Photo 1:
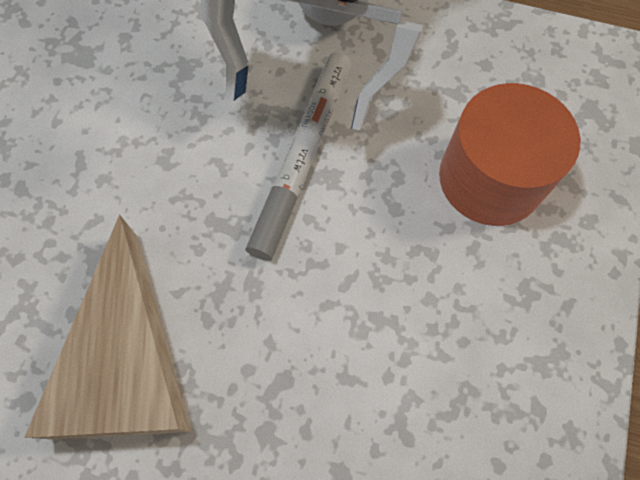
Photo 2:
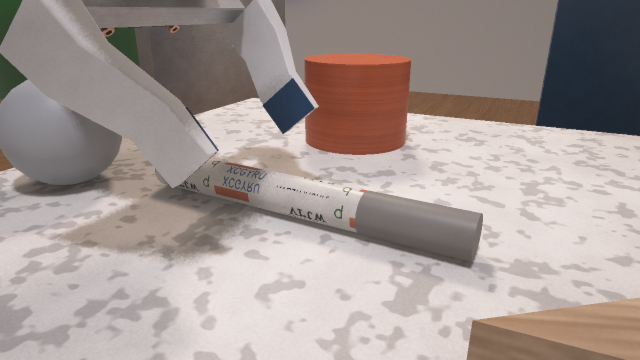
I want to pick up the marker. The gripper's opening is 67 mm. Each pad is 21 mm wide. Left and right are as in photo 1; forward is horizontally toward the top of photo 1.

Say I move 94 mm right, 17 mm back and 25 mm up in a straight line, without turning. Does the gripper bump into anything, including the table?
Yes.
